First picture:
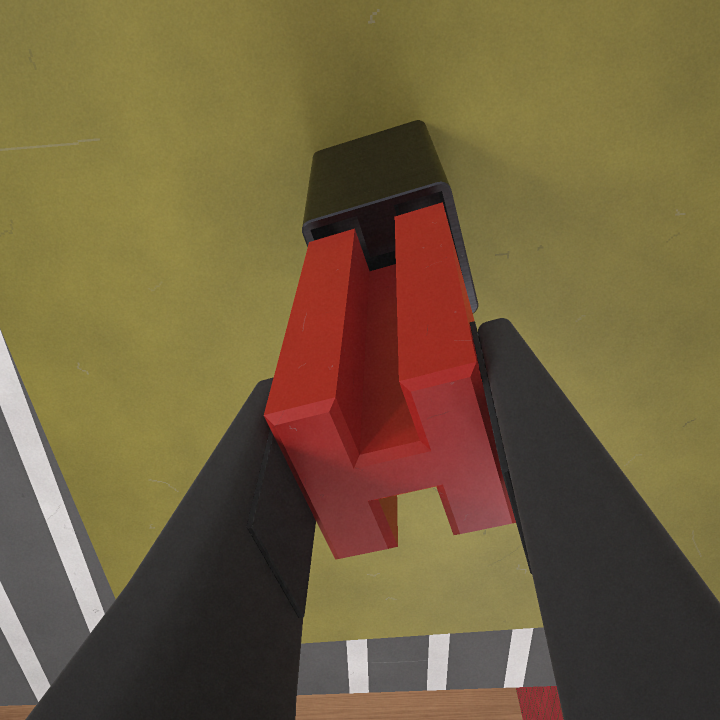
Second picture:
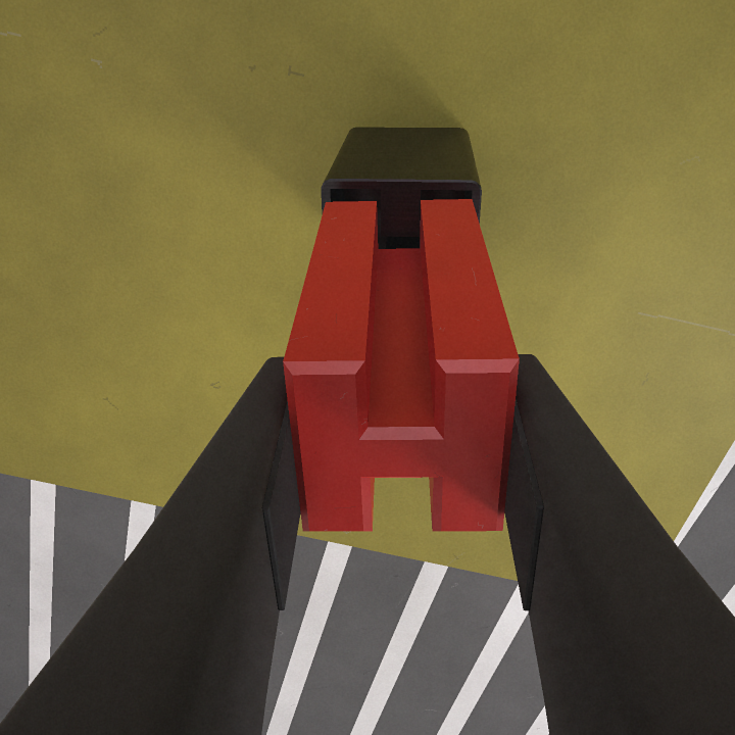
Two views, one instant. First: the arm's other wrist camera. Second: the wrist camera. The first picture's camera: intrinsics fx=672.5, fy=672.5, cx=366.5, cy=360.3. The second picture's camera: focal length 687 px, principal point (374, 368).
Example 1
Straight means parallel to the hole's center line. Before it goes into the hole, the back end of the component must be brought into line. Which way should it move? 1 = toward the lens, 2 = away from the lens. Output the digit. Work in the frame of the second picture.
1
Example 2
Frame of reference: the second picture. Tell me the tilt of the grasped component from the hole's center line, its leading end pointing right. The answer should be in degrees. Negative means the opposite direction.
-2.7
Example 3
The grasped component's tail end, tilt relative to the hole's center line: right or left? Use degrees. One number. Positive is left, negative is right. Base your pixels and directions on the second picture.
-2.7
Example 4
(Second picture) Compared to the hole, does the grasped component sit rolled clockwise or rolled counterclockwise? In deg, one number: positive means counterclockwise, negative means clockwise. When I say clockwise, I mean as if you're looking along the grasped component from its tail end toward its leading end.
1.2
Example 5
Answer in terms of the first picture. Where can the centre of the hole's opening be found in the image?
(393, 270)
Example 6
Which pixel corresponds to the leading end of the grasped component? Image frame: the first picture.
(394, 281)
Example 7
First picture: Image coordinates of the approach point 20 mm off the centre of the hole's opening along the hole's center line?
(399, 313)
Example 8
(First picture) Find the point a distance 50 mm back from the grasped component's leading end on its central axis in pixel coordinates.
(397, 419)
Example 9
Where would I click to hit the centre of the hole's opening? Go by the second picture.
(399, 256)
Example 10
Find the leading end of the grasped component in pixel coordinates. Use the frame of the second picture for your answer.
(399, 265)
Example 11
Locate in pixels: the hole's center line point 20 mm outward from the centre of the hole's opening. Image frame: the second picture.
(395, 294)
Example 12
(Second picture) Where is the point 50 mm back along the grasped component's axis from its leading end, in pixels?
(400, 401)
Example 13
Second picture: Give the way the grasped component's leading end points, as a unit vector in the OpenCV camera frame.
[0.03, -0.53, 0.85]
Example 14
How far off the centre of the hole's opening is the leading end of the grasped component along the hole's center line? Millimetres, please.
5.4 mm
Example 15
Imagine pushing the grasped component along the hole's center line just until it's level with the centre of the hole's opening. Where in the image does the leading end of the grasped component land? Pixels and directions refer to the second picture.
(400, 256)
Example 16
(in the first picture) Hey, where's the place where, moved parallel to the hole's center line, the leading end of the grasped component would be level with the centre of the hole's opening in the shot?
(393, 270)
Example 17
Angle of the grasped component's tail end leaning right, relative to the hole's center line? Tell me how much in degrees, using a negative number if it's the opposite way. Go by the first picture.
-2.7
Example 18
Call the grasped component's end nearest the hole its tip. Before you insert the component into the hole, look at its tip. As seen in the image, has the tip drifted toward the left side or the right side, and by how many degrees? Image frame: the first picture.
The right side, 2.7 degrees
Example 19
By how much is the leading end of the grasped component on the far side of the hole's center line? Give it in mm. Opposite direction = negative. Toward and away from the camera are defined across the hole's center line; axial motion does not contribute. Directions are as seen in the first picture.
0.0
